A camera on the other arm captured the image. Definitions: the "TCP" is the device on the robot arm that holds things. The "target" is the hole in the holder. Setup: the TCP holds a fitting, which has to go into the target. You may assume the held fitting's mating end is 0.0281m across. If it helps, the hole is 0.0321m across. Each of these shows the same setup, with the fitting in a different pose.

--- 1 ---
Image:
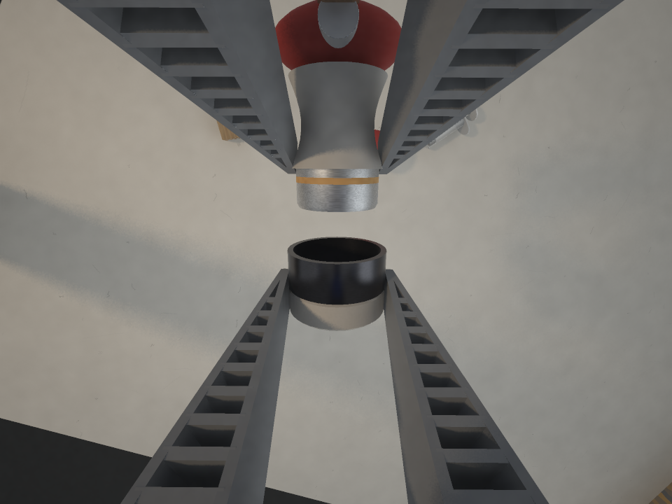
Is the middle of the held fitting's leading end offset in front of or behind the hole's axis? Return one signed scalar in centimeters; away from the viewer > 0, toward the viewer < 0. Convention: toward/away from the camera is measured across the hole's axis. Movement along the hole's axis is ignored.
0.00
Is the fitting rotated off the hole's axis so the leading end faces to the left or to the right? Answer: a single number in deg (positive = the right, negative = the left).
0
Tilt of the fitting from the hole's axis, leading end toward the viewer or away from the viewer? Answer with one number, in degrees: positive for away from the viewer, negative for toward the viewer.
0

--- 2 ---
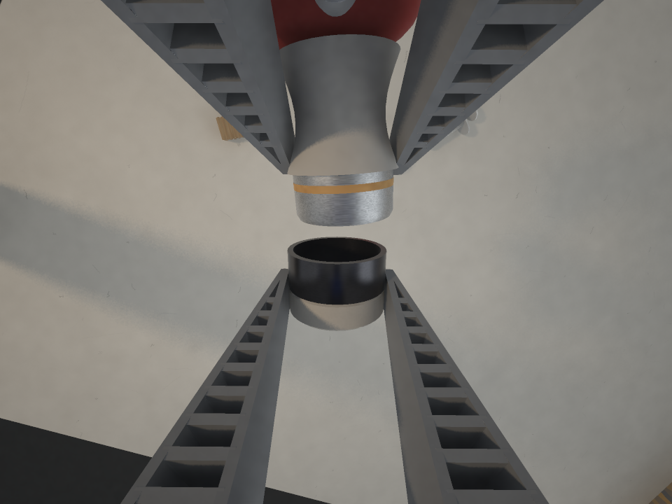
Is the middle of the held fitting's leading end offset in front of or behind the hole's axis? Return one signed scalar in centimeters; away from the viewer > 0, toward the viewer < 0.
-1.74
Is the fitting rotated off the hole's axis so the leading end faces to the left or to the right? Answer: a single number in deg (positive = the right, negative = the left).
3
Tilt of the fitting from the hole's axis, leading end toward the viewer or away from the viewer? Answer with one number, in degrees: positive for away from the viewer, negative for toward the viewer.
4

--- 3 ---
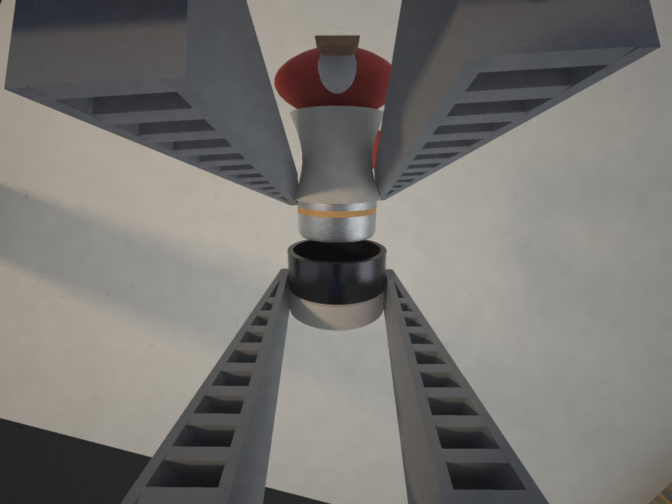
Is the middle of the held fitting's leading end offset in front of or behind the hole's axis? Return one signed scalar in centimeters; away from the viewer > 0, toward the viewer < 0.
0.19
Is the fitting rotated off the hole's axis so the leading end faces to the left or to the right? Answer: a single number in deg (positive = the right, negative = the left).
0
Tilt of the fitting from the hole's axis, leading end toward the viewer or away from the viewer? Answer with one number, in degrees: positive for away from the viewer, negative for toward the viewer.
0

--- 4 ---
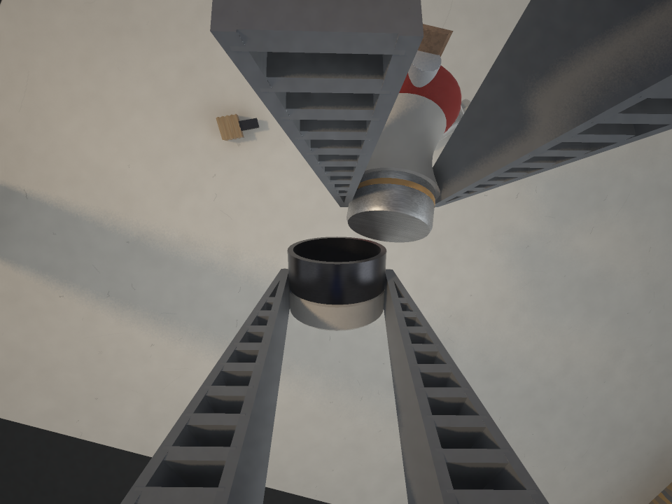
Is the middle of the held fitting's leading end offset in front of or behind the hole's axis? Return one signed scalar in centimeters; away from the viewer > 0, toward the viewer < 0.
-0.74
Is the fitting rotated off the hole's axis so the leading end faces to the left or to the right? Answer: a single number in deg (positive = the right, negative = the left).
-7
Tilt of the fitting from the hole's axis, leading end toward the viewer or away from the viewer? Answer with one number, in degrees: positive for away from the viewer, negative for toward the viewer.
-33

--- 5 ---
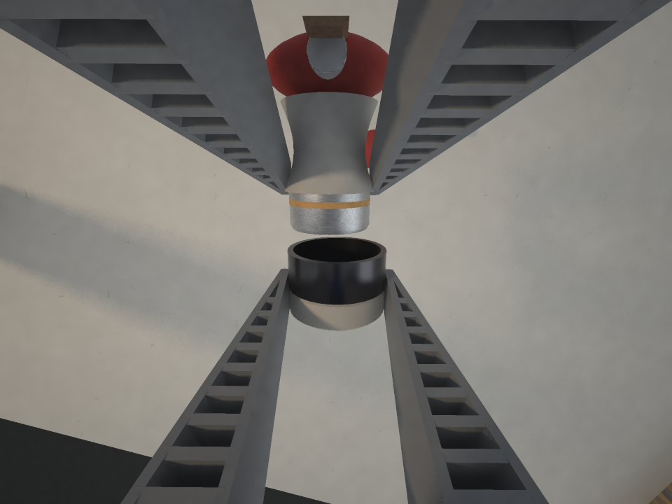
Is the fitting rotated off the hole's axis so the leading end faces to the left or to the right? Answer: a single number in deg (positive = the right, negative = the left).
0
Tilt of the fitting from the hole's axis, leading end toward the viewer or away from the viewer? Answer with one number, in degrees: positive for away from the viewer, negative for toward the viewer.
0

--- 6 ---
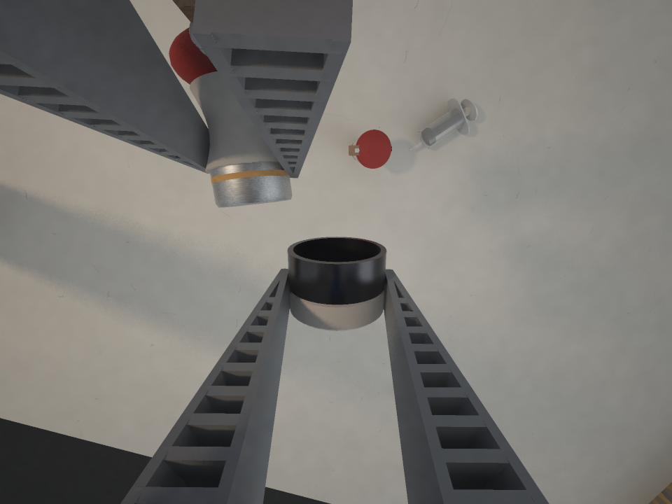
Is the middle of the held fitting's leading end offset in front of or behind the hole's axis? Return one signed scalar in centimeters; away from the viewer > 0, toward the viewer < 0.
1.20
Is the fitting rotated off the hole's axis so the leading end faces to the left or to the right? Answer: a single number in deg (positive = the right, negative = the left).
6
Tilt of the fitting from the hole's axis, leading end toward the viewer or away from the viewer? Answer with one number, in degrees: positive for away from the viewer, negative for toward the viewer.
-8

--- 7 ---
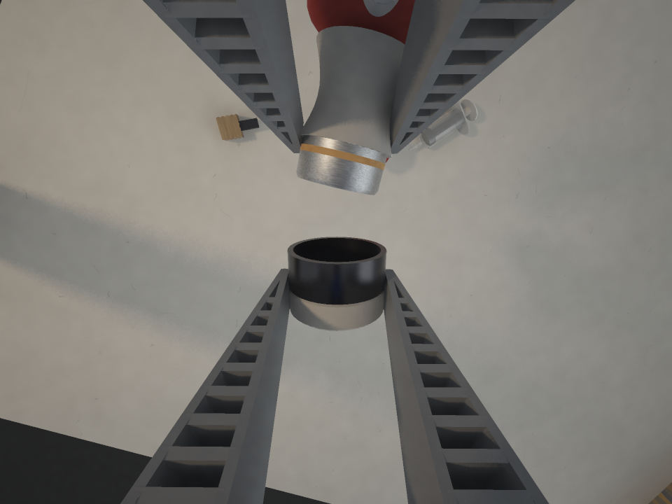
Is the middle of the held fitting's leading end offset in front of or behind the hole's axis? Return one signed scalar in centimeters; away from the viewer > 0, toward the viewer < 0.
-0.22
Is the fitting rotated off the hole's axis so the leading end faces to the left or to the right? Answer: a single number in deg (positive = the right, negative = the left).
-13
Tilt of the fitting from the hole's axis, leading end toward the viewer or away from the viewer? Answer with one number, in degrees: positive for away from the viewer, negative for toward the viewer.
-1

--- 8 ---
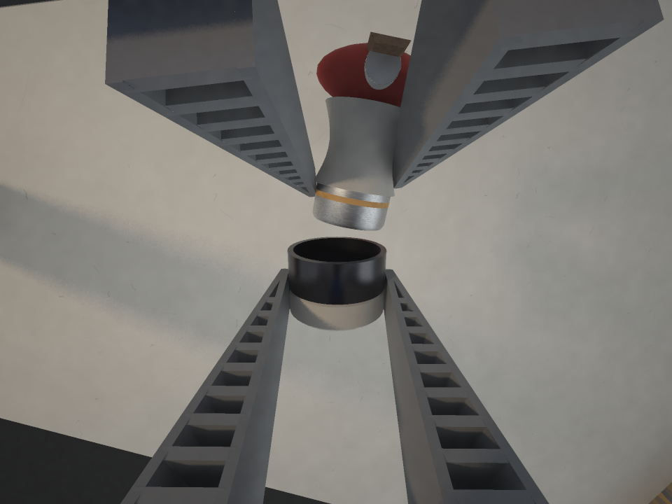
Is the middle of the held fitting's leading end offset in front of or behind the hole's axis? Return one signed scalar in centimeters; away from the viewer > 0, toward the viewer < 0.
0.91
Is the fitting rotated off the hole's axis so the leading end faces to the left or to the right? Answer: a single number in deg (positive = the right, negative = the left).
-10
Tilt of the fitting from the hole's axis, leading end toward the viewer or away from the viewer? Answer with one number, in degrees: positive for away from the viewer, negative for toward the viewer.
0
